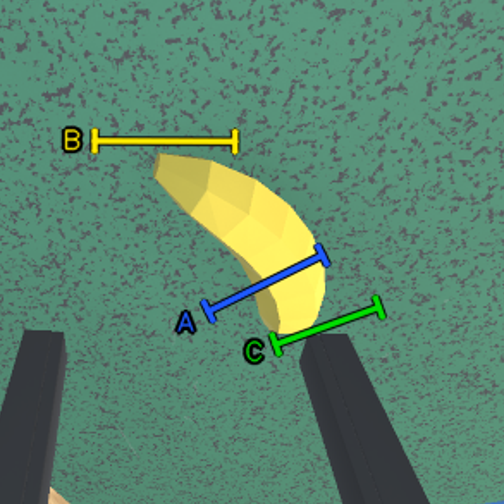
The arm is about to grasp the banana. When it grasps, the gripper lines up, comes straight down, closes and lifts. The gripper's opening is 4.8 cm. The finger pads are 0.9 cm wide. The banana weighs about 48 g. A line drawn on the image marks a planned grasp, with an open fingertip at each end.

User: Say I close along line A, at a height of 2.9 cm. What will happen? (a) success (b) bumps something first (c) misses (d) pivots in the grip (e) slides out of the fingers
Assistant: c
